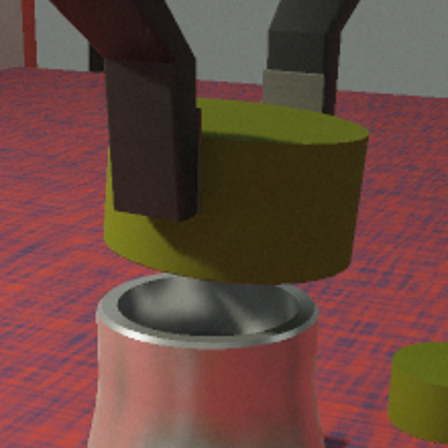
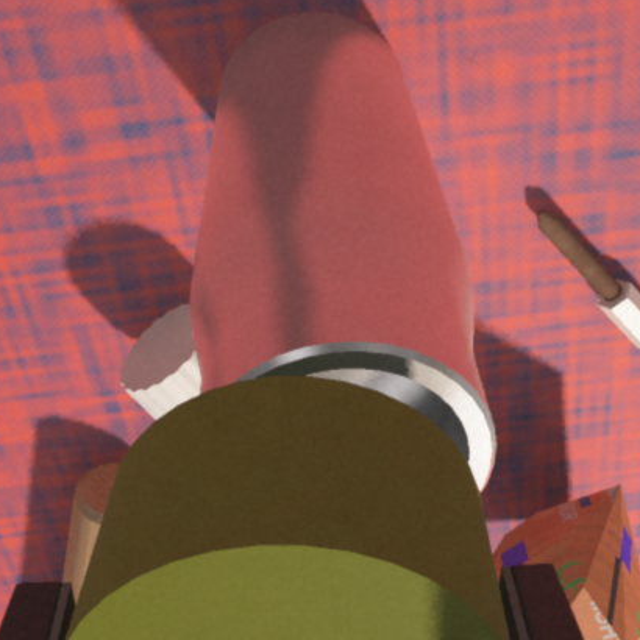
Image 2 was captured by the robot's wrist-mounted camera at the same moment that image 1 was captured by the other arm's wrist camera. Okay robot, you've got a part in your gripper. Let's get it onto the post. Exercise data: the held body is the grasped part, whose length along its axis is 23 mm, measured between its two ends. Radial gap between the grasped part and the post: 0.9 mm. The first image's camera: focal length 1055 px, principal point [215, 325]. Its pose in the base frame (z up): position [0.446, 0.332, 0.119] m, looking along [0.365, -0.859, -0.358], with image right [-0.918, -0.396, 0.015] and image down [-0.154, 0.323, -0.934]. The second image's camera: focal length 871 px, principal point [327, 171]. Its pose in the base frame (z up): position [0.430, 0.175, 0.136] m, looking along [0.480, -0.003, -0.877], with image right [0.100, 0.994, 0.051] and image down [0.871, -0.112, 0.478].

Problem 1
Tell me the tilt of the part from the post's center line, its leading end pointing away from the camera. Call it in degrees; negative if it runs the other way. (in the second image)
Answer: 3
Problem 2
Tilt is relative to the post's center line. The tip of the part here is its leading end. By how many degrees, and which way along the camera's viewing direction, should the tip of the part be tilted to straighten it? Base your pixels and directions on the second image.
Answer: 3° toward the camera
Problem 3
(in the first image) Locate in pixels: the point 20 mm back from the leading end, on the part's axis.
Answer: [238, 133]
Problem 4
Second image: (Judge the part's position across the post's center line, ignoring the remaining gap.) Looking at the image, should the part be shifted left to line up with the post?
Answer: No
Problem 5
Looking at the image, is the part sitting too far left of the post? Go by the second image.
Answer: Yes
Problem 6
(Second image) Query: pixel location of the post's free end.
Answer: [346, 465]
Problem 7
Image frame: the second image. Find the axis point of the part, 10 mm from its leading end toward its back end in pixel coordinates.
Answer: [292, 597]
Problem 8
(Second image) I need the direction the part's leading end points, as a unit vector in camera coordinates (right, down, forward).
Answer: [0.01, -0.43, 0.90]
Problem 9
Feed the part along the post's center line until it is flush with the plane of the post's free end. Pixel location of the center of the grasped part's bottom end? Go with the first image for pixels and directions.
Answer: [226, 292]
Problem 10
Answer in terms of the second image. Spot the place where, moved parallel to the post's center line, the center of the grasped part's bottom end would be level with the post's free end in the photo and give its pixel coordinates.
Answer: [294, 466]
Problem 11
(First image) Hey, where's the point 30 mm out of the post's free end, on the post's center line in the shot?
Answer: [210, 130]
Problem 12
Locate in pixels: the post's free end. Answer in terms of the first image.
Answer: [208, 303]
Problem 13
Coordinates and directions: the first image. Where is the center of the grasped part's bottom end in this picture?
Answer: [227, 246]
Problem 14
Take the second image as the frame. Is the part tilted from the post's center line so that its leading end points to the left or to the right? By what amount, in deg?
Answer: Right, 3 degrees
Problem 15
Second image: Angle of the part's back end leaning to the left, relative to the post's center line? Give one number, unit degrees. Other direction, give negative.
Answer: 3
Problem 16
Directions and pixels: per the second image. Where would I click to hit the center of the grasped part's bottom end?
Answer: [296, 523]
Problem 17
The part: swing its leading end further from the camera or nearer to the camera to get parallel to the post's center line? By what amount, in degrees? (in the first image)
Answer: Further, 1 degree
